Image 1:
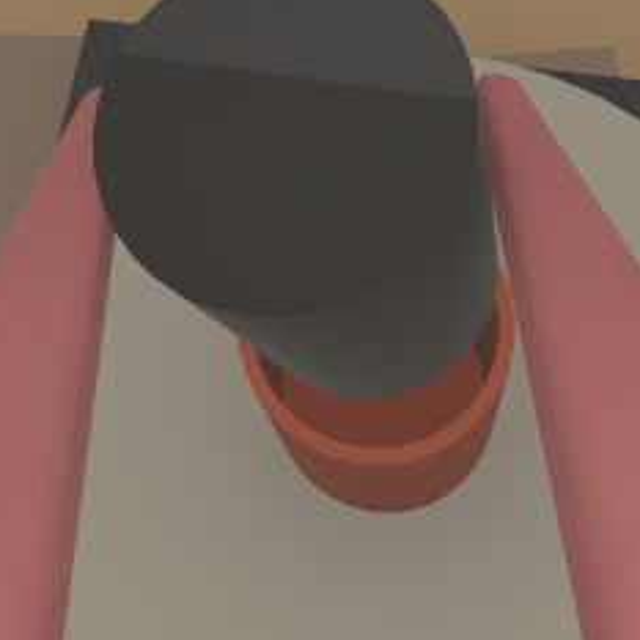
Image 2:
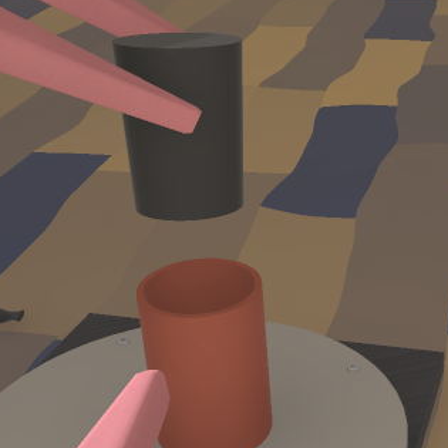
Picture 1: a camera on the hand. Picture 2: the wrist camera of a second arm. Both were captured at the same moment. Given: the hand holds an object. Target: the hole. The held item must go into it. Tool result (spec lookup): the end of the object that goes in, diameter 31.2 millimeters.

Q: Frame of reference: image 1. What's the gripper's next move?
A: Swing the object's upper end 7.4 deg to the right, pivoting on its leading end. Then guide it straight in.
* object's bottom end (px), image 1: x=367, y=263
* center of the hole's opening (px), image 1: x=374, y=317
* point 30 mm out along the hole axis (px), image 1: x=365, y=251
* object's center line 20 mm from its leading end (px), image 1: x=334, y=209
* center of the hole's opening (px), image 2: x=199, y=286
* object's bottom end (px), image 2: x=190, y=204
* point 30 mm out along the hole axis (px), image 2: x=189, y=190
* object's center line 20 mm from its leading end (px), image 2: x=184, y=133
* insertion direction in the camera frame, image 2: [-0.01, 0.88, 0.47]
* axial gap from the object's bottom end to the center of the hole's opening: 25.8 mm
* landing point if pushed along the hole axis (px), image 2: x=199, y=286
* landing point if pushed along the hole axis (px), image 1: x=374, y=319
